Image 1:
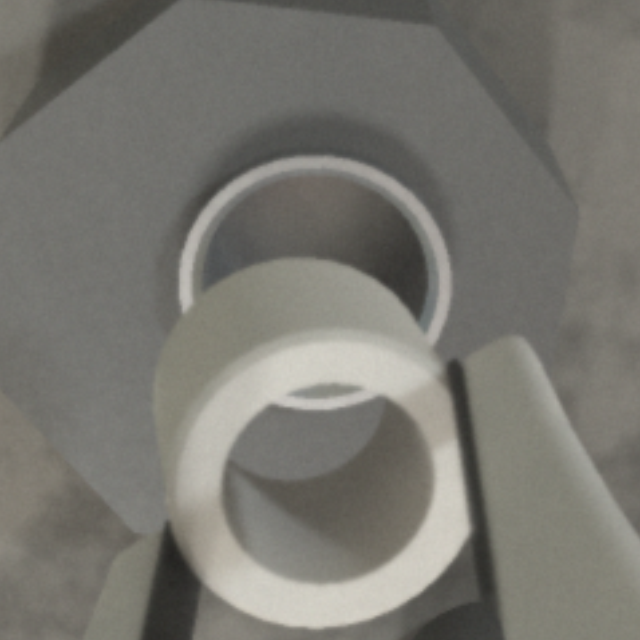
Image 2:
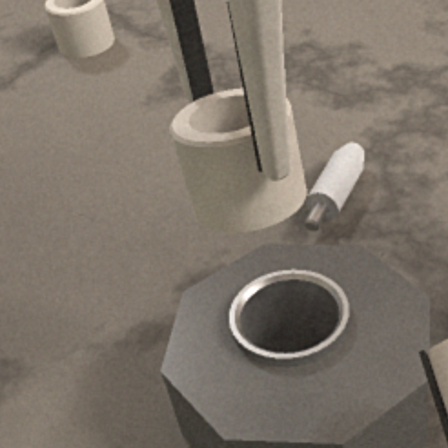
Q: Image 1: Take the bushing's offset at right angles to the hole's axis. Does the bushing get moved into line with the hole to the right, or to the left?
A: right
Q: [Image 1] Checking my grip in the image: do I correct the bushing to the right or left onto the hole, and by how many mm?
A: Right, 1.9 mm
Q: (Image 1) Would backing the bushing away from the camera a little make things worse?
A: No
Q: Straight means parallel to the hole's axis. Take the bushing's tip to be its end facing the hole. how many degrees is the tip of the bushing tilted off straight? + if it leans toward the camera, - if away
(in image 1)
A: -4.7°
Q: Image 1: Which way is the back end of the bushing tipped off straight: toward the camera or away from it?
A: The back end is tipped toward the camera.
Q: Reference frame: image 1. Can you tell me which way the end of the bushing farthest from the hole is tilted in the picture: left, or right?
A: Right
